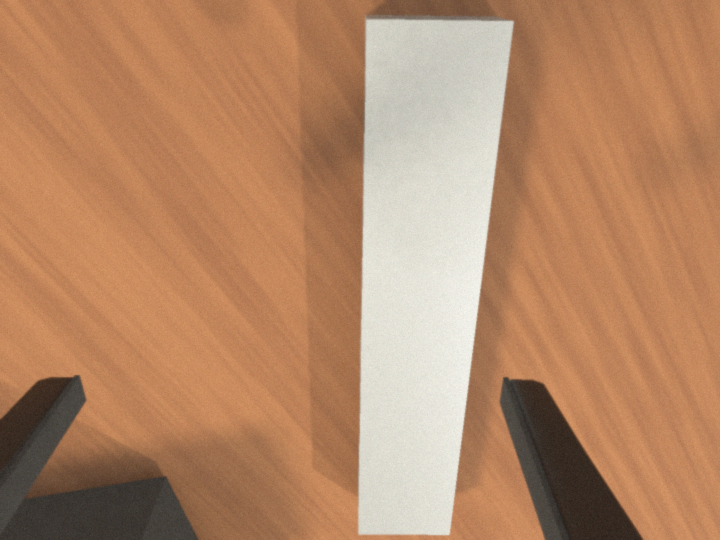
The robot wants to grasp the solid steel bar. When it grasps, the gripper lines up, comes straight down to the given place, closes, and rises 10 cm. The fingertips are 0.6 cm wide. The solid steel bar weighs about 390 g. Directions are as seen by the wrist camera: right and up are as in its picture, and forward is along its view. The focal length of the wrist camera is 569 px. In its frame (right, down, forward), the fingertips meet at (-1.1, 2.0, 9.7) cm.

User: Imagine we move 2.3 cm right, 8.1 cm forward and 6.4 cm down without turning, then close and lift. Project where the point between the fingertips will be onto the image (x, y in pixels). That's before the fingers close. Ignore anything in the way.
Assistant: (398, 538)

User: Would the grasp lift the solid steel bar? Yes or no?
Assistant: No

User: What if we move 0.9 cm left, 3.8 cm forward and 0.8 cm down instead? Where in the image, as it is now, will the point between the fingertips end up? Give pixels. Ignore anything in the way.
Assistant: (274, 389)

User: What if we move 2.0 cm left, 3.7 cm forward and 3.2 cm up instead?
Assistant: (226, 218)
